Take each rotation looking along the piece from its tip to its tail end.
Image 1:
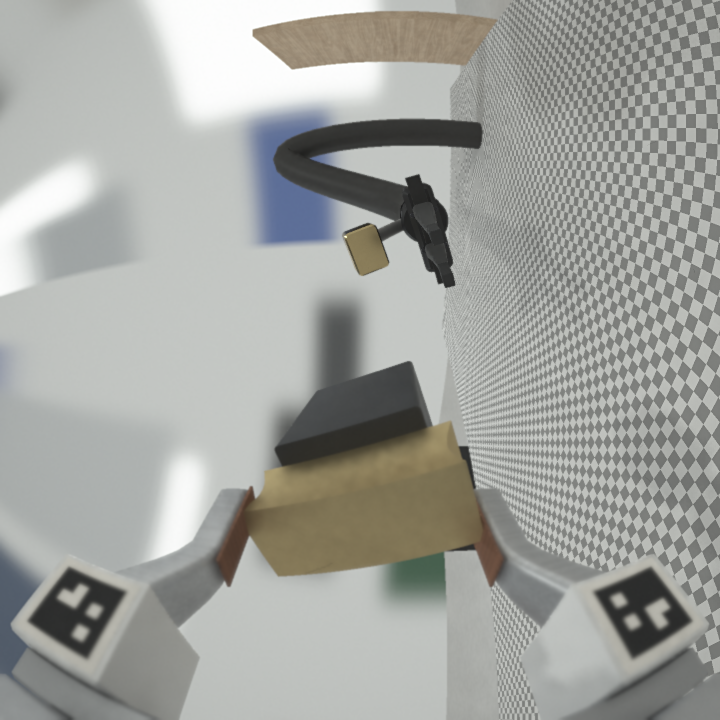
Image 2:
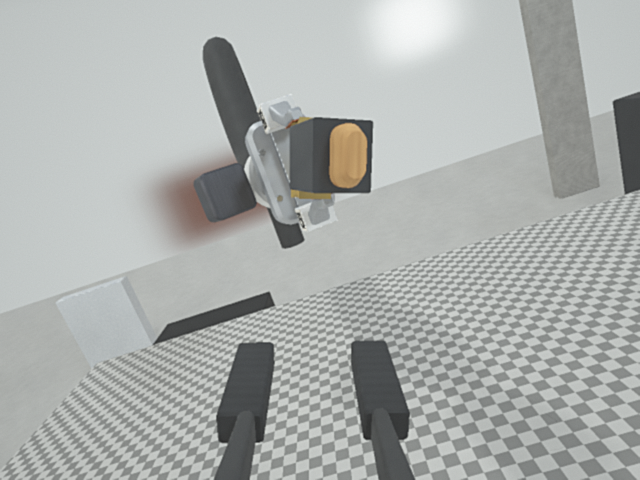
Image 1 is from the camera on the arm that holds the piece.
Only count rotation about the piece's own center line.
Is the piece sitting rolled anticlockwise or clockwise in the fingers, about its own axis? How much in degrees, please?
Clockwise, 20 degrees
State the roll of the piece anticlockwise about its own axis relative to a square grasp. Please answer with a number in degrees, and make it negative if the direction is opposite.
-20
